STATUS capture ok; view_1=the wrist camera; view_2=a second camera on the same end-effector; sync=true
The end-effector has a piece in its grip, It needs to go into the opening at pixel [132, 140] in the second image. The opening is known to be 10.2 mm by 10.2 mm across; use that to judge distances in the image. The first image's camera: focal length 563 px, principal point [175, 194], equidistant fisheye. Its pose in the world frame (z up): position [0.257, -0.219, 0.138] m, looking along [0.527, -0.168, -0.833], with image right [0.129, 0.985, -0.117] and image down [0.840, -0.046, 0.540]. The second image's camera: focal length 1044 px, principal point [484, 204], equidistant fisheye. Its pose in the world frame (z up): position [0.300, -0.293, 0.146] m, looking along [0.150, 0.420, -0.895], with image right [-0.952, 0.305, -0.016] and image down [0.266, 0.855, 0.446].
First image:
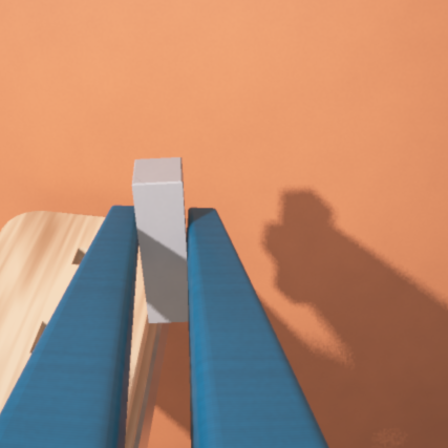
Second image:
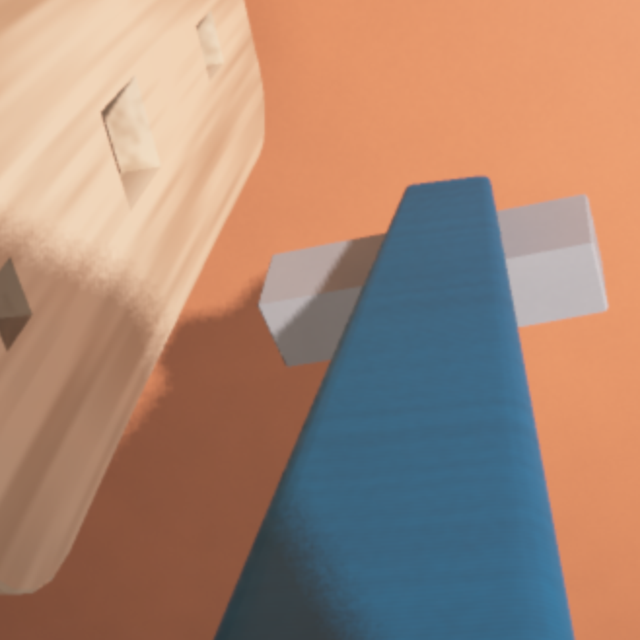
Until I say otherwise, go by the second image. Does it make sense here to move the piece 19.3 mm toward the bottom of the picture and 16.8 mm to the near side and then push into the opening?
Not yet. That move goes the wrong way. Tilt the piece's rear end 4 degrees toward the bottom of the picture and 3 degrees to the far side, pivoting on its tip. Twist it 7 degrees clockwise, as seen from its rear end. Move the piece 19.3 mm toward the top of the picture and 16.8 mm to the near side. Then push it straight in.
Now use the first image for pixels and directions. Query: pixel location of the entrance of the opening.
[57, 339]
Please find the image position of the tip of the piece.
[169, 308]
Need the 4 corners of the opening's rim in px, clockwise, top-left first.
[42, 320], [84, 326], [73, 359], [29, 352]
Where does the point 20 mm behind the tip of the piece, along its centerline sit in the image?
[163, 237]
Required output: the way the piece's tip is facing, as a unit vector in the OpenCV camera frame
[0.06, 0.83, 0.55]
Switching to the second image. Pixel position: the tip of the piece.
[277, 310]
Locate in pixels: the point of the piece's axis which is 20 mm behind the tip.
[452, 279]
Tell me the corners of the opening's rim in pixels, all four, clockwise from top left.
[135, 74], [161, 166], [130, 211], [100, 112]
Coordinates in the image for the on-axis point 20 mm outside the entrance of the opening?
[329, 111]
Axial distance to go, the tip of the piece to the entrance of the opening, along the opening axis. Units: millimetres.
7.7 mm
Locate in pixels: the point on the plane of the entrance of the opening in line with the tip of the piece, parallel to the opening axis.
[213, 317]
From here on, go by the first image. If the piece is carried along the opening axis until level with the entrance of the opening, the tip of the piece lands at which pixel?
[168, 332]
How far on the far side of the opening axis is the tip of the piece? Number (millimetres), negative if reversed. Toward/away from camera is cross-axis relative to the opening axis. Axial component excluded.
0.6
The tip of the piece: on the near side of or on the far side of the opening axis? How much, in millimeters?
0.6 mm to the far side
